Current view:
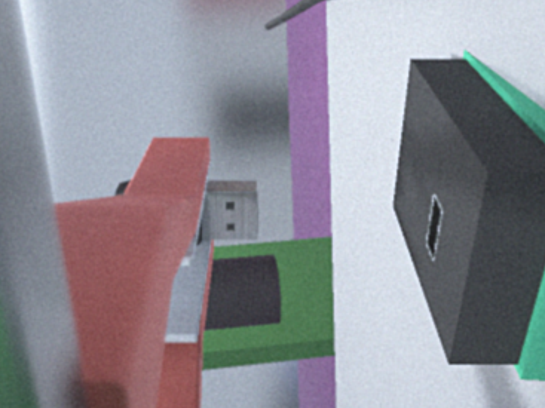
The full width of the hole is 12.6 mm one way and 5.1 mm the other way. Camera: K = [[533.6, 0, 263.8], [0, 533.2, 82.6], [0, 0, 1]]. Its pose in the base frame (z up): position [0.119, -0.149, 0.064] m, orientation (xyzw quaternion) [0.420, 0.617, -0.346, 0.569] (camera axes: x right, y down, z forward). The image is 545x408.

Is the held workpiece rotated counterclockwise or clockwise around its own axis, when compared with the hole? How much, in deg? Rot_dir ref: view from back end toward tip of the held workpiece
3° counterclockwise
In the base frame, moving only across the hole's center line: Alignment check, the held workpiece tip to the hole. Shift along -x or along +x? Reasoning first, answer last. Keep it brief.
Move down in the image ≈ 3.5 mm, along [0.78, 0.62, 0.08]
Move farther from the camera ≈ -0.8 mm, along [0.62, -0.78, -0.10]
x: 3.5 × 0.78 + -0.8 × 0.62 = 2.2 mm
Answer: +x
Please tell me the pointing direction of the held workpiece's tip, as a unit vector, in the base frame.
[0.00, 0.12, -0.99]
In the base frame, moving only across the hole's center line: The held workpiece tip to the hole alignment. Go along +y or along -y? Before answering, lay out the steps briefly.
Move down in the image ≈ 3.5 mm, along [0.78, 0.62, 0.08]
Move farther from the camera ≈ -0.8 mm, along [0.62, -0.78, -0.10]
y: 3.5 × 0.62 + -0.8 × -0.78 = 2.8 mm
Answer: +y
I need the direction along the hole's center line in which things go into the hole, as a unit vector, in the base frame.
[0.00, 0.12, -0.99]
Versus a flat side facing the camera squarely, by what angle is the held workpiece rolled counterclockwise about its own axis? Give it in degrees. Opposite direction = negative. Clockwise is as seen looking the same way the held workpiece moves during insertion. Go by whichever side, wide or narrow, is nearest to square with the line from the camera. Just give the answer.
-35
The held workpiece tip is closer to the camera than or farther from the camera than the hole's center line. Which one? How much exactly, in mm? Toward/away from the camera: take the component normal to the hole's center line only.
0.8 mm farther
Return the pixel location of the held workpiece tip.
(257, 210)
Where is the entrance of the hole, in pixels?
(434, 227)
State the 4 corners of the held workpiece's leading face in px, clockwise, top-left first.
(257, 179), (258, 227), (257, 240), (257, 191)
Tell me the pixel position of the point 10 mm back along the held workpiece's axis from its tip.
(210, 210)
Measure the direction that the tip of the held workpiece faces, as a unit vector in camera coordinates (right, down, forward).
[1.00, 0.00, 0.00]
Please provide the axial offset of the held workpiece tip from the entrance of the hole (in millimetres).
36.8
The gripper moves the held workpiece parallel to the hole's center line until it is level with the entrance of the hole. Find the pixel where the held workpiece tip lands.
(431, 210)
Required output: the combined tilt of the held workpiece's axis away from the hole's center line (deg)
0
